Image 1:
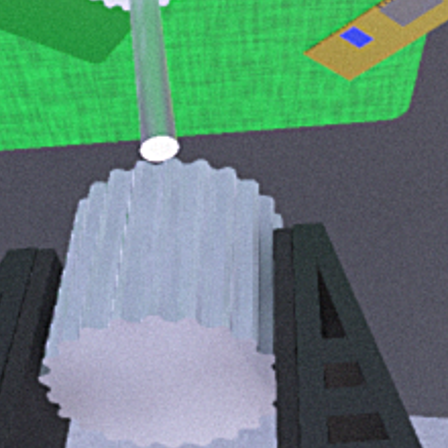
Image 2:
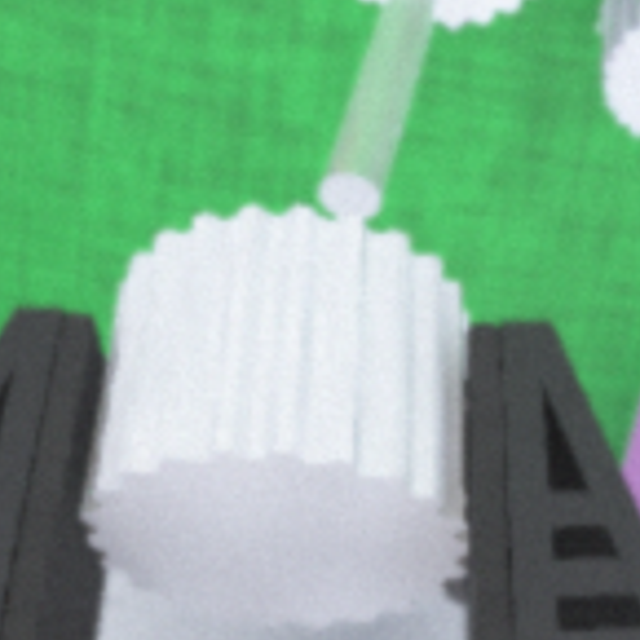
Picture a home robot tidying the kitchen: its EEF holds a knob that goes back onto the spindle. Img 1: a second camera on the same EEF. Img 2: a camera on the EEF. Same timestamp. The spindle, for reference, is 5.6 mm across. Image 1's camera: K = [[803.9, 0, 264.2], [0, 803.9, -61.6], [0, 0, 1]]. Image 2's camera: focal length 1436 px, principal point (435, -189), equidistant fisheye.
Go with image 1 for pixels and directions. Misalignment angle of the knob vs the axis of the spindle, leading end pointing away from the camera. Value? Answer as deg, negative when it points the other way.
5

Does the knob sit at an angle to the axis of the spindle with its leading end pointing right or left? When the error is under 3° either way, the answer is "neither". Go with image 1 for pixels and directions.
Right

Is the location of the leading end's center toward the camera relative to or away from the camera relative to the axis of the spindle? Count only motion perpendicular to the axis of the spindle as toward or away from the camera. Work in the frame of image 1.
Toward
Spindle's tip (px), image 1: (159, 149)
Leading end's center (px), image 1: (179, 228)
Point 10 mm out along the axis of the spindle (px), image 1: (165, 204)
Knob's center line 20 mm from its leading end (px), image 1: (165, 370)
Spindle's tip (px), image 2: (349, 197)
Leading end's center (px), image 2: (293, 318)
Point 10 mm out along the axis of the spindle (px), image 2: (325, 273)
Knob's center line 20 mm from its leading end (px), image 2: (277, 526)
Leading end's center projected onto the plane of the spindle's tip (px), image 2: (332, 201)
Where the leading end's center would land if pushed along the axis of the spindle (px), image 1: (169, 143)

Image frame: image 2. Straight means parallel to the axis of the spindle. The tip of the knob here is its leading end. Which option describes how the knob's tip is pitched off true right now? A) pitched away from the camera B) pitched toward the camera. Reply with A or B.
B

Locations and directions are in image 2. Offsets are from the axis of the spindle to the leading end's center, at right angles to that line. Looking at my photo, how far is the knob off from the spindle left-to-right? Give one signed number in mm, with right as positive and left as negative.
-1.4 mm
